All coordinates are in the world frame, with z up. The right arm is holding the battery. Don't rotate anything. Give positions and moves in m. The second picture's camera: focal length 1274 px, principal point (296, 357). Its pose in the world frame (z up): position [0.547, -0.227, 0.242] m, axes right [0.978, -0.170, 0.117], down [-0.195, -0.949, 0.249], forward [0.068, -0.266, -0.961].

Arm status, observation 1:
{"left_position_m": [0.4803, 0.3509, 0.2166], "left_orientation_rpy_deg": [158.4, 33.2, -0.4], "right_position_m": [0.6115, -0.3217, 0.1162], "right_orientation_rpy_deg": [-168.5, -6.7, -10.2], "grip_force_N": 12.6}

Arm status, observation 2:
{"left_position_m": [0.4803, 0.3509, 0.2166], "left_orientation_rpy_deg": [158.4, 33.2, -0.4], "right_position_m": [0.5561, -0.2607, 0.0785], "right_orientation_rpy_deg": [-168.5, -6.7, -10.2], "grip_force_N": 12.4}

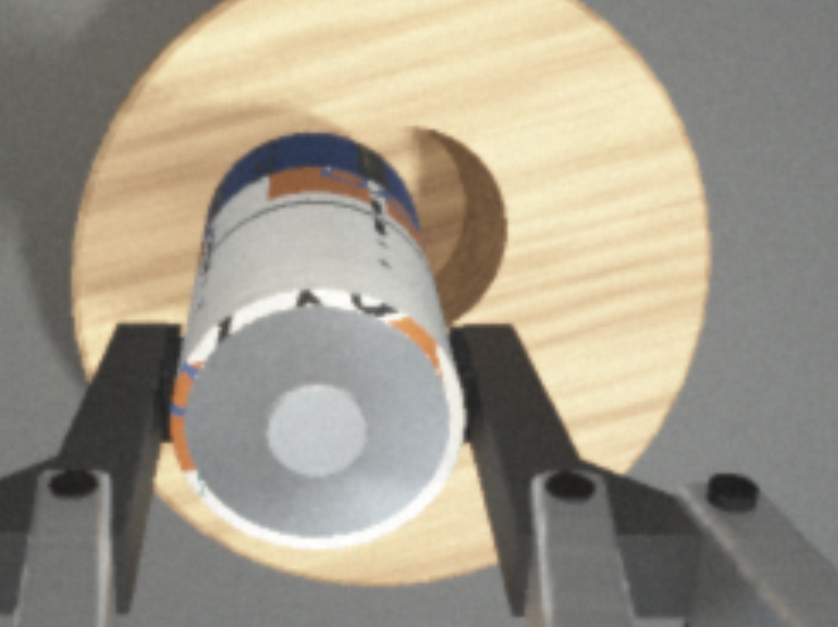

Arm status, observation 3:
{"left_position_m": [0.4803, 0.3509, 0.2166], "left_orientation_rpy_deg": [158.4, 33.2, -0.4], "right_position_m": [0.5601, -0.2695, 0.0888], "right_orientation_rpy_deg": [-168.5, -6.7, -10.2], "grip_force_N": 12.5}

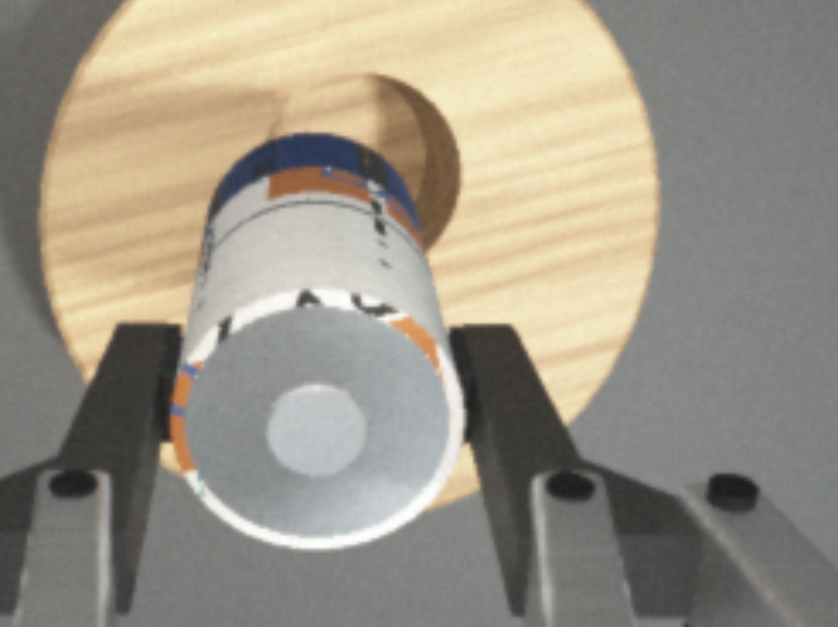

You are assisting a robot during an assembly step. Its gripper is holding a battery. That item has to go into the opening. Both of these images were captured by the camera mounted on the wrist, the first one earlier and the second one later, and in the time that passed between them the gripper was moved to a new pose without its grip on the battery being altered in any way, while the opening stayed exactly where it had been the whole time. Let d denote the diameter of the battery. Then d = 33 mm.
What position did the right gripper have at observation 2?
[0.5561, -0.2607, 0.0785]
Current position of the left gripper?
[0.4803, 0.3509, 0.2166]
